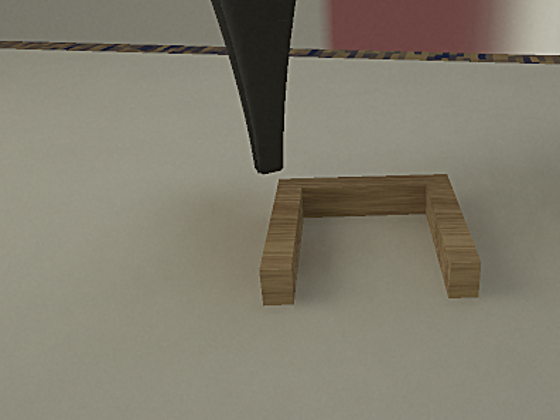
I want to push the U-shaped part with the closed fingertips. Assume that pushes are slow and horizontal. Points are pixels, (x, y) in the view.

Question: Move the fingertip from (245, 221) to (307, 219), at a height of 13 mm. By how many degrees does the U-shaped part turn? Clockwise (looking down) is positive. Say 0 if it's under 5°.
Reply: 0
